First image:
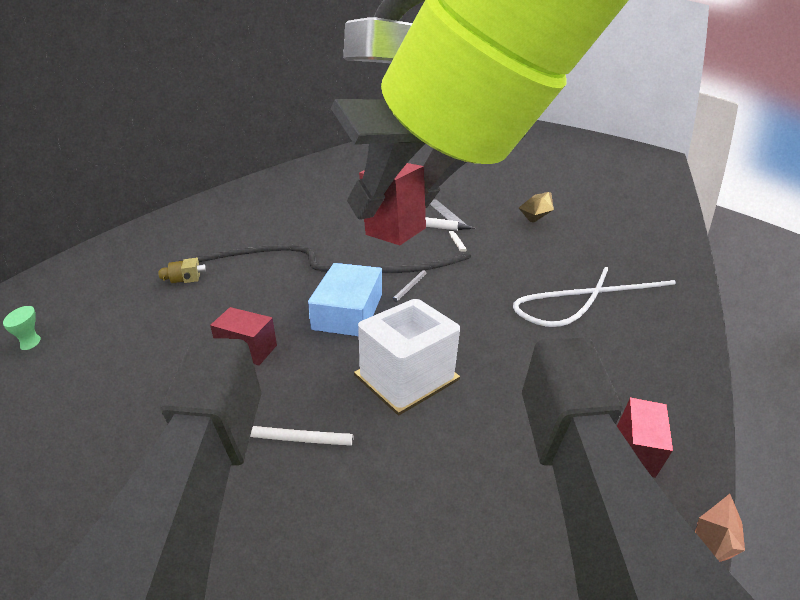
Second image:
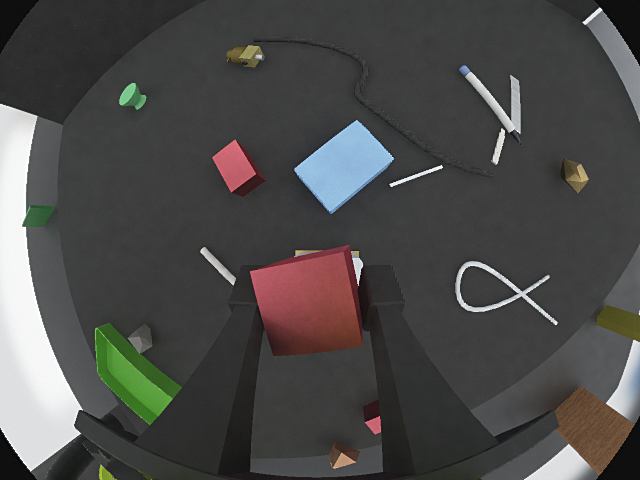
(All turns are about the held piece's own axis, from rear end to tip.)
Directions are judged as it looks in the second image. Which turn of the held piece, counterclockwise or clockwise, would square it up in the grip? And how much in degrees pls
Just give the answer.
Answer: Clockwise, 12.8 degrees
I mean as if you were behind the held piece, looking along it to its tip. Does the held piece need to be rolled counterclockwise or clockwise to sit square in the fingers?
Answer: Clockwise
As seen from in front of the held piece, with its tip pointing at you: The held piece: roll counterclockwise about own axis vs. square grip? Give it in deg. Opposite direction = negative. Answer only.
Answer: -12.8
